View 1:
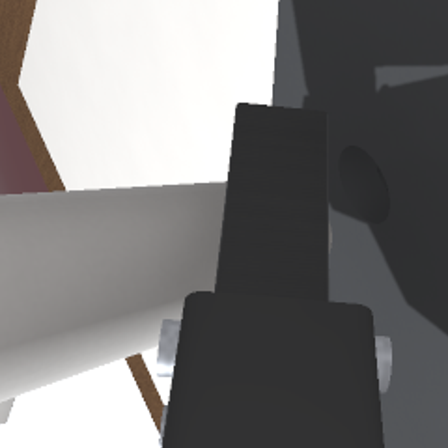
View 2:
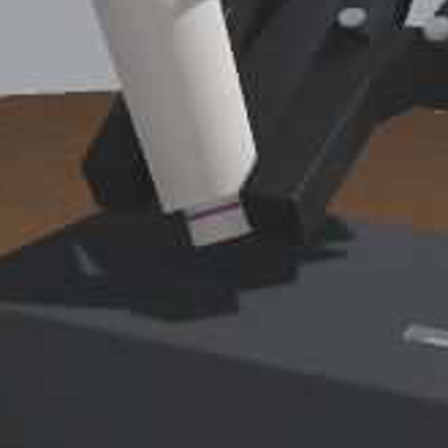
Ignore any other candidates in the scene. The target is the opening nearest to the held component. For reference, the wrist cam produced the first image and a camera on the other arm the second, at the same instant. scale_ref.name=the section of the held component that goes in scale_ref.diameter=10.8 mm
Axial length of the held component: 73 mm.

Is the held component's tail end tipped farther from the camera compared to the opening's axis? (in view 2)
Yes
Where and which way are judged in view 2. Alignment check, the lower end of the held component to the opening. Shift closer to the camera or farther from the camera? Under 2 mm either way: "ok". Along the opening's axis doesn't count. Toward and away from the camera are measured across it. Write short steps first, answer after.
View 2: leading end at (225, 237), opening at (195, 290)
View 1: leading end at (305, 233), opening at (363, 185)
Let g be the gap along the axis, d the offset away from view 2's camera, and s the offset to the right in view 2
s ≈ 4.5 mm
In view 2 it looks 9.1 mm out along the axis: 0.95 g + 0.32 d = 9.1
In view 1 it looks 10.6 mm out along the axis: 0.87 g - 0.42 d + 0.27 s = 10.6
Solving: g = 10.1 mm, d = -1.5 mm
=> ok
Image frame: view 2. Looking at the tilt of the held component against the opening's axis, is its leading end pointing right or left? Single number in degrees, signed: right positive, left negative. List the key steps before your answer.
Leading end at (225, 237)
30 mm back along its center line: (174, 64)
If it were straight, that would be at (237, 57)
The difference has a component of 63.2 px left
At about 6.18 px/mm, that's 63.2 / 6.18 = 10.2 mm
Its tail end leans asin(10.2 / 30) = 20° that way, so its leading end points right
=> 20
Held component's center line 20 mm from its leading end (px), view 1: (198, 255)
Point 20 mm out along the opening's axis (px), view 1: (246, 237)
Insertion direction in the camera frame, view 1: [0.81, -0.36, 0.47]
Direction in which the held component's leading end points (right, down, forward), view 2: [0.28, 0.96, 0.06]
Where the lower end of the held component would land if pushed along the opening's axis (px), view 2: (221, 295)
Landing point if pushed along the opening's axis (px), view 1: (360, 208)
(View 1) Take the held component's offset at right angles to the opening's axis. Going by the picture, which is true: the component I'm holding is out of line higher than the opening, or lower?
lower
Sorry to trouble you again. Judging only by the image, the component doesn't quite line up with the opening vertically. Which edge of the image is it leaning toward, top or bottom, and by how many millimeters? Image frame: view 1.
Bottom, 2.9 mm
